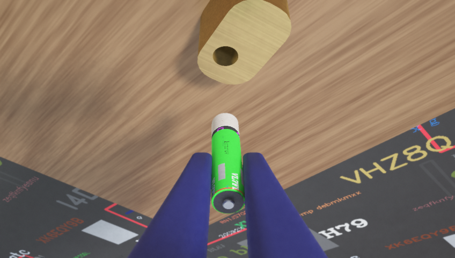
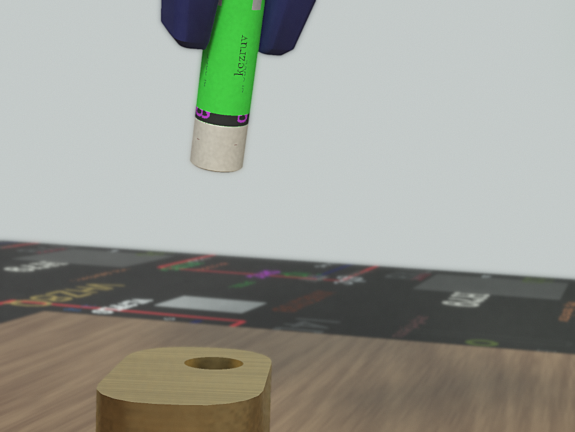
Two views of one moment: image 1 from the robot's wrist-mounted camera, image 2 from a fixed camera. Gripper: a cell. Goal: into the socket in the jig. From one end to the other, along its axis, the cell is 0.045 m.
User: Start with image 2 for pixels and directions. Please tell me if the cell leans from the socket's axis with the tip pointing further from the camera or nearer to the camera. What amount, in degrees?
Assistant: 16° further
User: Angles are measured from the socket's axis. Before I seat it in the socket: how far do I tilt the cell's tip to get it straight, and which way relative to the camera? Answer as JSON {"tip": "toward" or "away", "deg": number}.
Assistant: {"tip": "toward", "deg": 16}
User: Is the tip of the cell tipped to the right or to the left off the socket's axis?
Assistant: Left
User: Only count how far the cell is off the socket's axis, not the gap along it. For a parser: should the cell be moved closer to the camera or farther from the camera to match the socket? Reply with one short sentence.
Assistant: It should be moved closer to the camera.
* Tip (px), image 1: [225, 123]
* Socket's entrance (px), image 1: [225, 56]
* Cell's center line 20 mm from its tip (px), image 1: [226, 154]
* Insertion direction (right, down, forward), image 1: [0.00, -0.77, 0.64]
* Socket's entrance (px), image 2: [213, 363]
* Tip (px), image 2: [216, 165]
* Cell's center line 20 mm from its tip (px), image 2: [228, 64]
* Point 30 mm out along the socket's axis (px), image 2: [217, 210]
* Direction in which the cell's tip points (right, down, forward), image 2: [-0.14, 0.93, 0.33]
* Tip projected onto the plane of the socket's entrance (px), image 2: [211, 361]
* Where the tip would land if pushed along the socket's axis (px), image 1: [225, 58]
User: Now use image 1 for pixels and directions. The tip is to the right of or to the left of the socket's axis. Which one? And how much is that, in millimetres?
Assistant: 0 mm
